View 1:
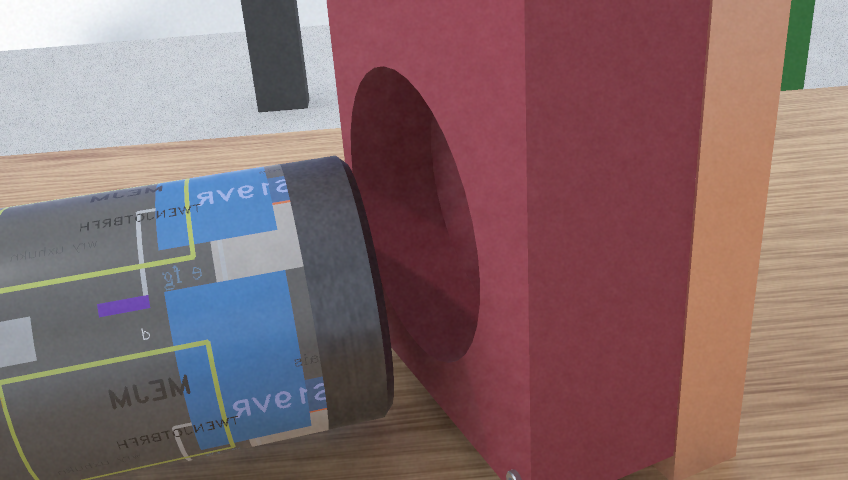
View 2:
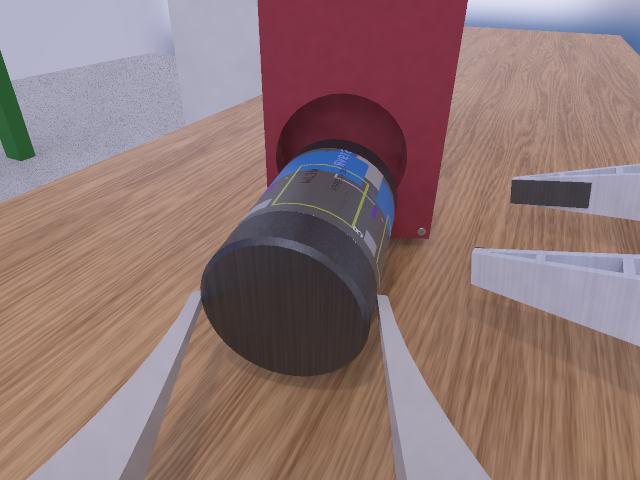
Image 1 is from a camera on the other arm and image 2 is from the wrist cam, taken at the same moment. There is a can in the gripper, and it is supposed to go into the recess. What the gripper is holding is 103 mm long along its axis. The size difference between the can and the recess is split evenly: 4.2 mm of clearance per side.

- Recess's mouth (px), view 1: (406, 217)
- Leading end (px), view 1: (365, 284)
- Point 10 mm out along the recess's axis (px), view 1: (368, 227)
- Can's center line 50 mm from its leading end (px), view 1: (156, 324)
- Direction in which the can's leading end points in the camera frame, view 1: [0.97, -0.17, 0.19]
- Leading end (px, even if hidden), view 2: (338, 194)
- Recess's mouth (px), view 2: (341, 160)
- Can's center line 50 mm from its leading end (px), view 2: (316, 241)
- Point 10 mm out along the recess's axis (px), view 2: (341, 167)
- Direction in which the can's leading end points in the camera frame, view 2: [0.24, -0.51, 0.83]
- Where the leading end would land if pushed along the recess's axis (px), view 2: (338, 185)
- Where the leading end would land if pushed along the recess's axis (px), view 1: (410, 271)
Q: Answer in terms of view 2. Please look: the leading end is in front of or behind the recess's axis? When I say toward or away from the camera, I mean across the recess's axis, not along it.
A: Behind
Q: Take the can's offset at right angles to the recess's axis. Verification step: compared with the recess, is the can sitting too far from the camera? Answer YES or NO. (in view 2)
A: YES
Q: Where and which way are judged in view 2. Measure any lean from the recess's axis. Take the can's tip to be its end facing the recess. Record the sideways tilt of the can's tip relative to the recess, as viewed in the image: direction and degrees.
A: Right, 11.2°
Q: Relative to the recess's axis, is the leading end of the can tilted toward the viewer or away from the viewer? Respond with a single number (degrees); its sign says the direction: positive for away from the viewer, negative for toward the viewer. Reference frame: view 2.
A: -0.3
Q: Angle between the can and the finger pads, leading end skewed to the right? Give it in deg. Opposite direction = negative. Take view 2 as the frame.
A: 12.6
